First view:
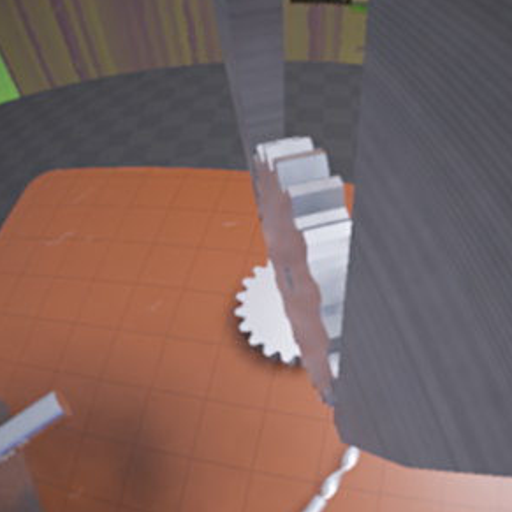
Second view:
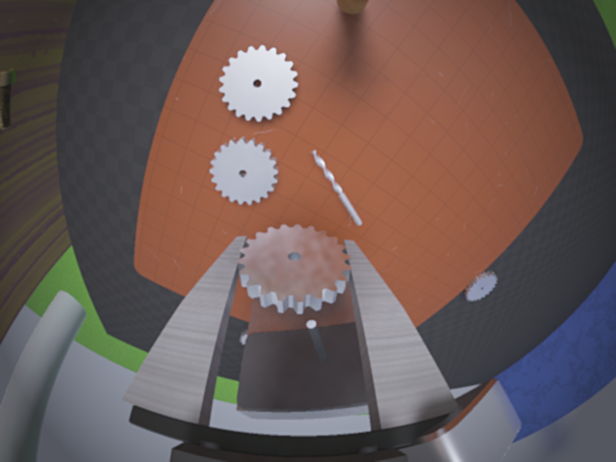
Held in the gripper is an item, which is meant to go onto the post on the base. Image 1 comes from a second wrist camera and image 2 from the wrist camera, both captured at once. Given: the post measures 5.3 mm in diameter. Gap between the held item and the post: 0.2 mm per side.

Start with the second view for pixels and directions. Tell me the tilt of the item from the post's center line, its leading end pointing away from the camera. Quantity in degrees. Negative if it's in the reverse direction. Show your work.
Leading end at x=294, y=268
10 mm back along its center line: x=294, y=251
If it were straight, that would be at x=288, y=251
The difference has a component of 1.1 px nearer to the camera
At about 1.51 px/mm, that's 1.1 / 1.51 = 0.7 mm
Its back end leans asin(0.7 / 10) = 4° that way, so its leading end points further from the camera
=> 4
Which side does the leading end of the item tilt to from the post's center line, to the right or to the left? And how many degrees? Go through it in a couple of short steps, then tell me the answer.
Leading end at x=294, y=268
10 mm back along its center line: x=294, y=251
If it were straight, that would be at x=288, y=251
The difference has a component of 5.7 px to the right
At about 2.46 px/mm, that's 5.7 / 2.46 = 2.3 mm
Its back end leans asin(2.3 / 10) = 13° that way, so its leading end points to the left
=> 13° left
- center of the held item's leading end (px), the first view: x=289, y=278
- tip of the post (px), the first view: x=62, y=403
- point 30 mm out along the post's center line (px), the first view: x=212, y=314
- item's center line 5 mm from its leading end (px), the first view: x=316, y=270
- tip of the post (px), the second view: x=311, y=324
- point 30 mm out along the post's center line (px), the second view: x=299, y=290
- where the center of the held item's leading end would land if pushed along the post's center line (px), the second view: x=312, y=324
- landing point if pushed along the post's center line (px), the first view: x=63, y=406
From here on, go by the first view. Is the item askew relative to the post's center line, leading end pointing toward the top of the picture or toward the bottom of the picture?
up
